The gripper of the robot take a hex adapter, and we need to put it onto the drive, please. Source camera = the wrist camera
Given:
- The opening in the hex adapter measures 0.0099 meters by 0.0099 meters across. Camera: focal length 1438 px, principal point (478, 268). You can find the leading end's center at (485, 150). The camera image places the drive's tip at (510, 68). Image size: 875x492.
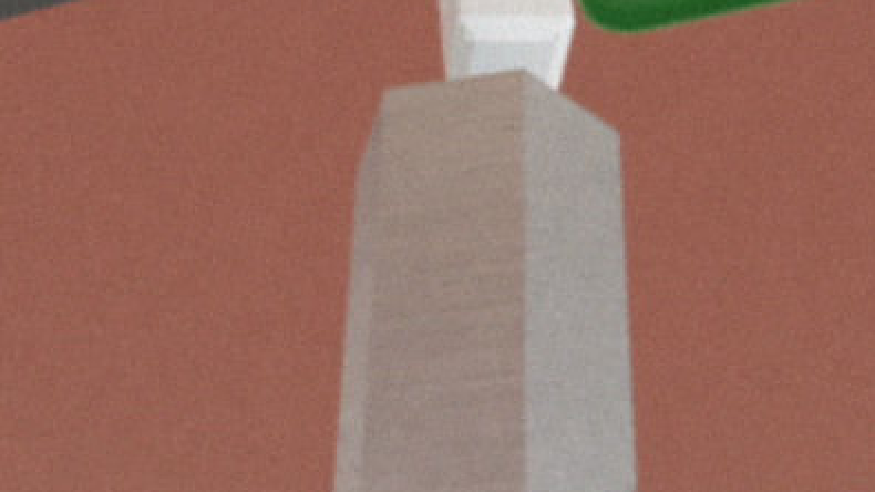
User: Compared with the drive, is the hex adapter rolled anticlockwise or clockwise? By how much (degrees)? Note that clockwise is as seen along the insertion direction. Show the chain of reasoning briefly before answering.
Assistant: Across its leading end, its midline runs from (365, 168) to (609, 131)
Matched to the drive, that would run from (358, 140) to (609, 159)
So it's rolled about 21° anticlockwise
Answer: Anticlockwise, 21°
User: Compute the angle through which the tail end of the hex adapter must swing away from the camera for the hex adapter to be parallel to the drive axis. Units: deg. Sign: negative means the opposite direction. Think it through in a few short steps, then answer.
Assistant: Leading end at (485, 150)
20 mm back along its center line: (482, 371)
If it were straight, that would be at (508, 372)
The difference has a component of 2.4 px nearer to the camera
At about 6.5 px/mm, that's 2.4 / 6.5 = 0.4 mm
Its tail end leans asin(0.4 / 20) = 1° that way, so its leading end points further from the camera
Answer: 1
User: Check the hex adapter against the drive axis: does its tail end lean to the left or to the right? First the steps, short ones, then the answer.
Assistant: Leading end at (485, 150)
20 mm back along its center line: (482, 371)
If it were straight, that would be at (508, 372)
The difference has a component of 26.1 px to the left
At about 13.89 px/mm, that's 26.1 / 13.89 = 1.9 mm
Its tail end leans asin(1.9 / 20) = 5° that way, so its leading end points to the right
Answer: Left
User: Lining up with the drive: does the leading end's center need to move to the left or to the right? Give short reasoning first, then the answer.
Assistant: Leading end at (485, 150), drive at (510, 68)
Gap along the axis ≈ 7.4 mm
Pushed straight on, it lands at (477, 78)
Its miss has a component of 33.5 px to the left
Scale that way ≈ 12.22 px/mm
Offset = 33.5 / 12.22 = 2.7 mm
Answer: Right
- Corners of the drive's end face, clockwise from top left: (467, 35), (565, 36), (550, 99), (457, 98)
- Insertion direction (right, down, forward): [-0.08, -0.84, 0.53]
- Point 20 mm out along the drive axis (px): (535, 276)
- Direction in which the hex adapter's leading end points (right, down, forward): [0.01, -0.84, 0.54]
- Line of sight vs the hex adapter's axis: 53°
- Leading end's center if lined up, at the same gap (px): (519, 140)
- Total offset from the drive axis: 2.8 mm
